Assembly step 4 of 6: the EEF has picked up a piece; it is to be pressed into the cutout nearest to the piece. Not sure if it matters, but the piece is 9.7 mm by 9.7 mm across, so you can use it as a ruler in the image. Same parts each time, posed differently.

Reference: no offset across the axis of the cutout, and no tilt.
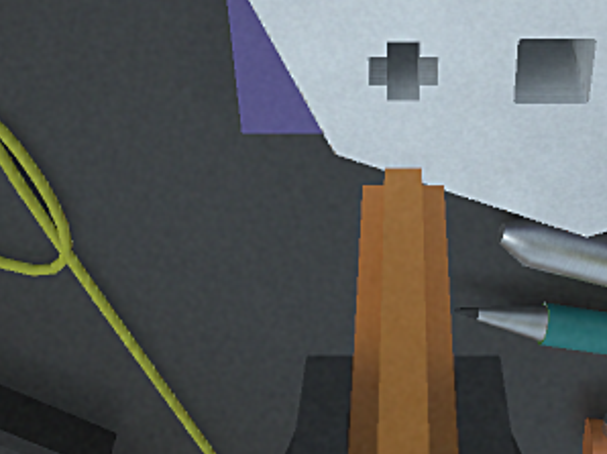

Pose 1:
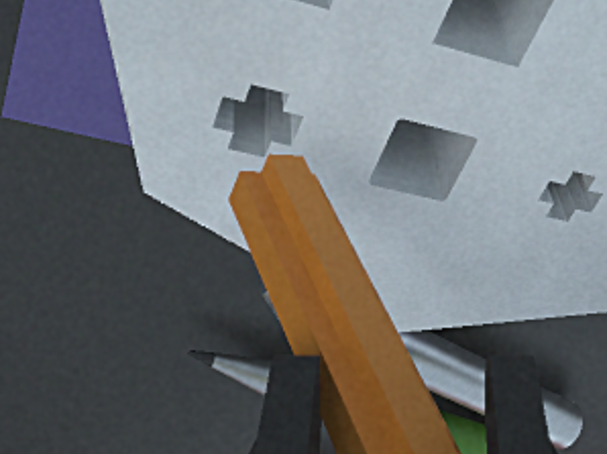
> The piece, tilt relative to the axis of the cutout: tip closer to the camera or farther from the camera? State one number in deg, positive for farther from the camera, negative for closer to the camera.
-5.1
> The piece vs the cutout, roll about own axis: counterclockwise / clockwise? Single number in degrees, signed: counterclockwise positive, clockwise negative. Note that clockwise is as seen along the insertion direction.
-1.6
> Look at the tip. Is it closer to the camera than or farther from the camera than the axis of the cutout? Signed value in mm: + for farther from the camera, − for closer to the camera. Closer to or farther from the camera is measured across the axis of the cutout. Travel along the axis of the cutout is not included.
2.6

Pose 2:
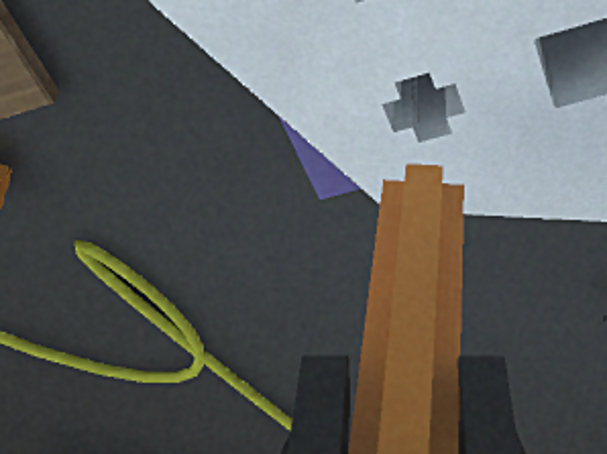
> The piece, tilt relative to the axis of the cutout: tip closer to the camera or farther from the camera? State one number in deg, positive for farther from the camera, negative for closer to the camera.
-1.1
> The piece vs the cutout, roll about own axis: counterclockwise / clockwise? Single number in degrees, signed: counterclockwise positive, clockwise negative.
-20.4
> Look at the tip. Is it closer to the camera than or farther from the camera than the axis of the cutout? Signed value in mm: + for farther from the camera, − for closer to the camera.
2.2

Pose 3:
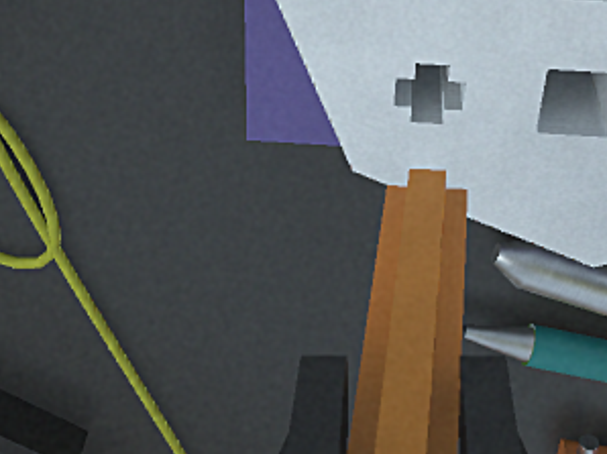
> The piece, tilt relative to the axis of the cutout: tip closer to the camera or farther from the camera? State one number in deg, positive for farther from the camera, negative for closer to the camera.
0.5
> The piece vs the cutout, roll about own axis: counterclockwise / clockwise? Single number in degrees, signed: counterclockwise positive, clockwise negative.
4.4
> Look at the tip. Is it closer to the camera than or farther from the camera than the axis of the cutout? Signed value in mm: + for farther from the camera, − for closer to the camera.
-2.5

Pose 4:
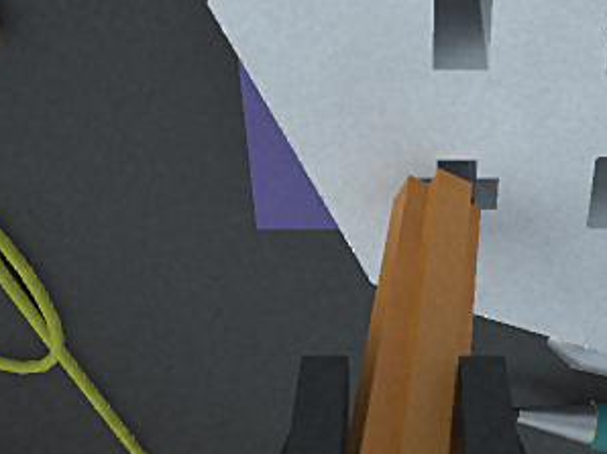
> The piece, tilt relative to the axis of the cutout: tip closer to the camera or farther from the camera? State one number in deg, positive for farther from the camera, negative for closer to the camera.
1.4
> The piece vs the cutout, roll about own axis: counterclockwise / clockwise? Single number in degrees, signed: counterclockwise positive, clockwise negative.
-26.1
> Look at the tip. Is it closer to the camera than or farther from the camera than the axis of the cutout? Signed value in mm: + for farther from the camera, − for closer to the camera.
0.8

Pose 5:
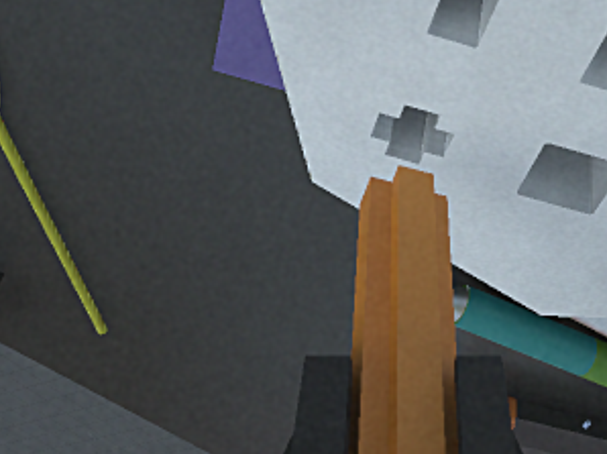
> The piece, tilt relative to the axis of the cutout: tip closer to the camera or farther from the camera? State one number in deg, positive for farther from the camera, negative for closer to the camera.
12.6
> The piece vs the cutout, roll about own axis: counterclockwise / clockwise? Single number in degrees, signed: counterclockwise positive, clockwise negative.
-2.0
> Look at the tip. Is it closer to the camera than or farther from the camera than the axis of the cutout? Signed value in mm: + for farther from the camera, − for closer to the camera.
-1.6

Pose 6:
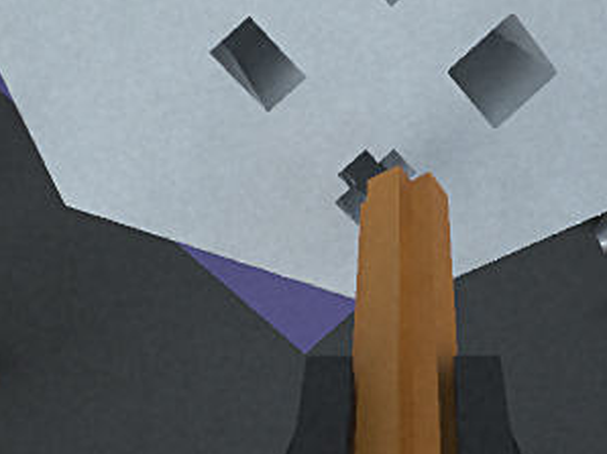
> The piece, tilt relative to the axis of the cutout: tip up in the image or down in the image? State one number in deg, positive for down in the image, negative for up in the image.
-13.0
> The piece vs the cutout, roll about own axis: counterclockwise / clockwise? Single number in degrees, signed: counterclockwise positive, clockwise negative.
-5.6
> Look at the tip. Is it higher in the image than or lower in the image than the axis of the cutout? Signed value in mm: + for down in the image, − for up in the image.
-1.2
